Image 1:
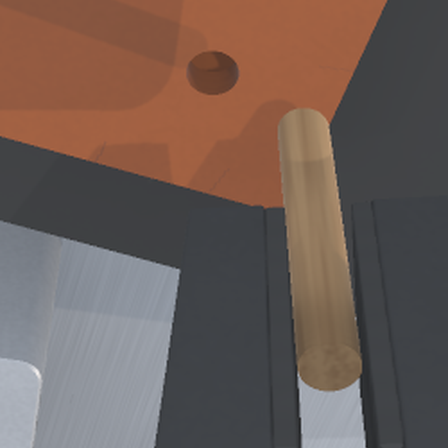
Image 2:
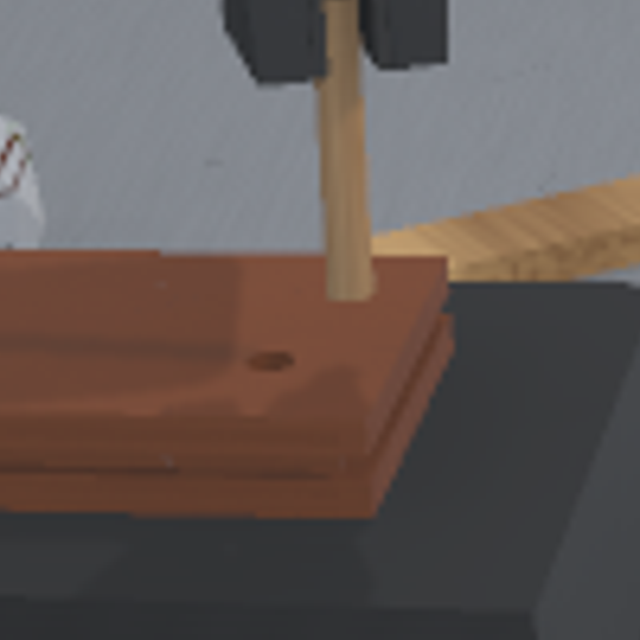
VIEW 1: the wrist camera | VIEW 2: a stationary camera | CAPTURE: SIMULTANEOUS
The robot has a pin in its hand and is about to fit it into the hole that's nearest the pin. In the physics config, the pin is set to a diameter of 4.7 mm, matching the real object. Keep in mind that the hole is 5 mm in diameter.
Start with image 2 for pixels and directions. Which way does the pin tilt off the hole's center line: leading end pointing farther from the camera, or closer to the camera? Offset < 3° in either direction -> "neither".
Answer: neither
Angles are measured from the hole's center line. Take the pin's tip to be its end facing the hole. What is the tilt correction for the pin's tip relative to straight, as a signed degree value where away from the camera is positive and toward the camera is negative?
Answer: +2°
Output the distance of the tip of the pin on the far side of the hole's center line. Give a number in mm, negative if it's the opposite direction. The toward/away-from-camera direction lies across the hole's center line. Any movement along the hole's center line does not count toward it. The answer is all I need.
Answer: -1
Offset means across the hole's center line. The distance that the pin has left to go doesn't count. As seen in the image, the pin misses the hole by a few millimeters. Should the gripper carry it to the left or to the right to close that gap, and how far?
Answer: To the left, 8 mm
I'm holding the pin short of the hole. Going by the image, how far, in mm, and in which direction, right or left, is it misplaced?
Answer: 8 mm, right
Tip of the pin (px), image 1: (303, 129)
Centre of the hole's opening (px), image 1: (212, 73)
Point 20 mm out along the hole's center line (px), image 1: (210, 205)
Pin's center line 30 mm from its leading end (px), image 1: (328, 357)
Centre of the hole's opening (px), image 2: (270, 361)
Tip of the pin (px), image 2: (350, 293)
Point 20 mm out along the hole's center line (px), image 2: (256, 174)
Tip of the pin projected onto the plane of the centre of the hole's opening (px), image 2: (354, 358)
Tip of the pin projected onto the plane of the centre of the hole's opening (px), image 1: (299, 86)
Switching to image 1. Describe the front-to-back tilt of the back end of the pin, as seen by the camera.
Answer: Leaning toward the camera
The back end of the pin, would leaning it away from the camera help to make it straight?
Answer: Yes
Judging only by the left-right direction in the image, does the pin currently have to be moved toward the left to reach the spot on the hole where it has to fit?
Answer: Yes
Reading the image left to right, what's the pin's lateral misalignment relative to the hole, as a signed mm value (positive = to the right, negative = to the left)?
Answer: +8 mm
